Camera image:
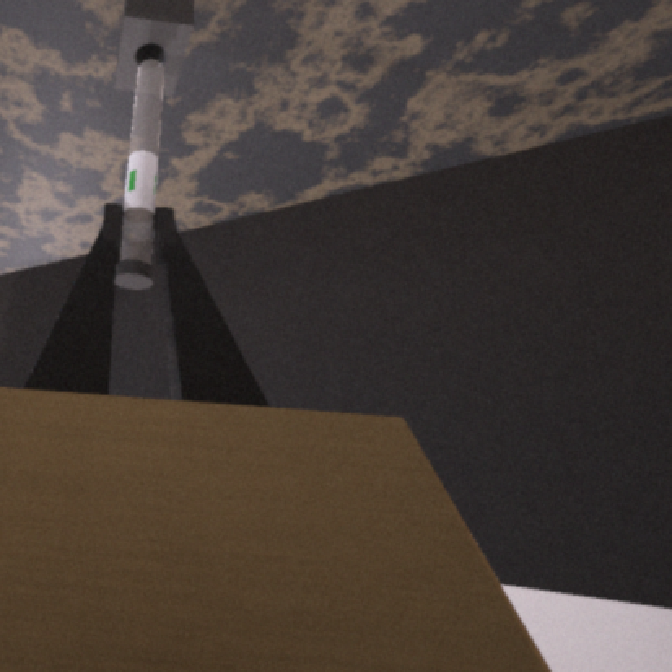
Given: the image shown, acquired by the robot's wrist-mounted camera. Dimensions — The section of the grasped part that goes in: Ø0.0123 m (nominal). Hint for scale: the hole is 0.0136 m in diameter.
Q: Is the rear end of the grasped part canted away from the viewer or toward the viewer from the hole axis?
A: Away
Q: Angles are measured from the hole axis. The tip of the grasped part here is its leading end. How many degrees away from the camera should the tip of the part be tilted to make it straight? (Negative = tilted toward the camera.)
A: 2°
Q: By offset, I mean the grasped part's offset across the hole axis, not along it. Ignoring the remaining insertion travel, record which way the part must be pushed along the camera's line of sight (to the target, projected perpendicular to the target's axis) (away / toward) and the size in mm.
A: Toward, 1.6 mm
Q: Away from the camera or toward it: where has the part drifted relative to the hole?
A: Away from it
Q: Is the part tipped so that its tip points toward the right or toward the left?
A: Its tip points toward the right.
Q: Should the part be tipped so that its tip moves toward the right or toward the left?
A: Its tip should move toward the left.
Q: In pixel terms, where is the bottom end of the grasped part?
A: [151, 68]
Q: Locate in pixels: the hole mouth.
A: [150, 56]
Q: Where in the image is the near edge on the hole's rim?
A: [151, 44]
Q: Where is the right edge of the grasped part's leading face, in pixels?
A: [163, 69]
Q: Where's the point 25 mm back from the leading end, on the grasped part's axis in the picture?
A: [147, 108]
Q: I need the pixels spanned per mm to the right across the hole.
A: 2.1
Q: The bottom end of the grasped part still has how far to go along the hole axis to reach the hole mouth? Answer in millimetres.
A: 6.6 mm
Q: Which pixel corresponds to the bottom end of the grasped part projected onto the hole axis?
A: [150, 66]
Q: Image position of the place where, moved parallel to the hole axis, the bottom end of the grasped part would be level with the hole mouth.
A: [151, 59]
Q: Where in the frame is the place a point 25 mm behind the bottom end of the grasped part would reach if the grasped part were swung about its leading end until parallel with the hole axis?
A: [149, 107]
